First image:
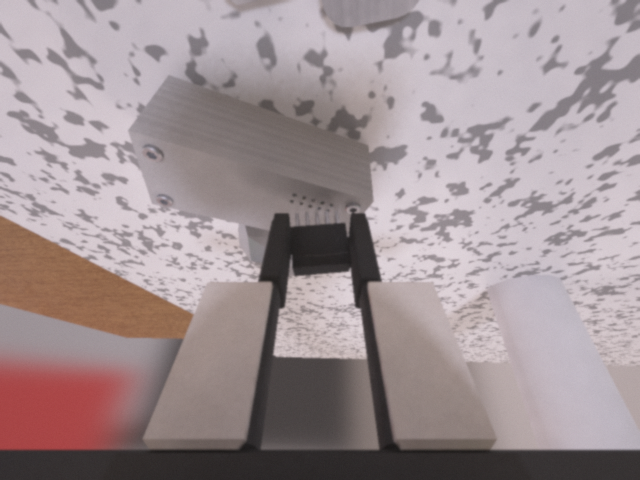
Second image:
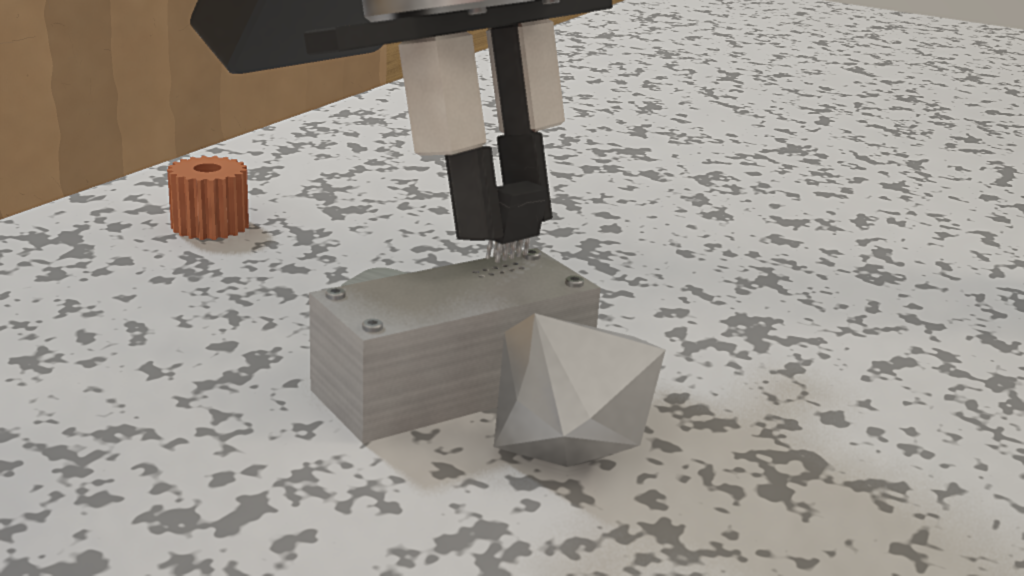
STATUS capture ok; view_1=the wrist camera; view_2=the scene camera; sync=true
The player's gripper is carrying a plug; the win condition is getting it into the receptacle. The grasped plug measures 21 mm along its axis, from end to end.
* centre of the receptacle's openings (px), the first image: [311, 203]
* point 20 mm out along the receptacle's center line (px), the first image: [308, 251]
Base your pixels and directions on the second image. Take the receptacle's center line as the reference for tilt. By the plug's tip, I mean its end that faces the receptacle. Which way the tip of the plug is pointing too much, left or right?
It points too much to the left.
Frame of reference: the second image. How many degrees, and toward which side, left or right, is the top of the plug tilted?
7 degrees, right
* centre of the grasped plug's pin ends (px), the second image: [506, 256]
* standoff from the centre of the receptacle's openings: 4.3 mm
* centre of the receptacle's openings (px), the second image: [498, 269]
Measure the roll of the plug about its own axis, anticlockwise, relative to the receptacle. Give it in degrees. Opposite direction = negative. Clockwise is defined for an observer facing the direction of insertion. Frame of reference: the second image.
20
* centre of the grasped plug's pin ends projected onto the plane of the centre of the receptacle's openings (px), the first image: [317, 206]
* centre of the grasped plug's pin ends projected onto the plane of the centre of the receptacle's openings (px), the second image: [505, 269]
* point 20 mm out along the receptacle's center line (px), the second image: [501, 206]
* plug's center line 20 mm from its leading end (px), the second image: [518, 192]
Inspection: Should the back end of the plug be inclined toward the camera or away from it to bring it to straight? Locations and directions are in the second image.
The back end should be inclined 4° toward the camera.
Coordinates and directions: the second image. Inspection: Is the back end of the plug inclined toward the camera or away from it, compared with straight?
The back end is inclined 4° away from the camera.
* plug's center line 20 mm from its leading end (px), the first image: [321, 266]
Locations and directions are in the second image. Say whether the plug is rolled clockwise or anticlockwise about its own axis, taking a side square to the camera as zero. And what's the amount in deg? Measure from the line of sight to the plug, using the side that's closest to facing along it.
clockwise, 34°
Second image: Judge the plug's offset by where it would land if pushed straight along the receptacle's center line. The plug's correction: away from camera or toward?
Toward the camera.
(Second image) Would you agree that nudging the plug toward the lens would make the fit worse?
No
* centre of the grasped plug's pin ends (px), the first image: [316, 215]
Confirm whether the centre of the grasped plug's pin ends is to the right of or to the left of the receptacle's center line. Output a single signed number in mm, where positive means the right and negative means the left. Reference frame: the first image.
2.0
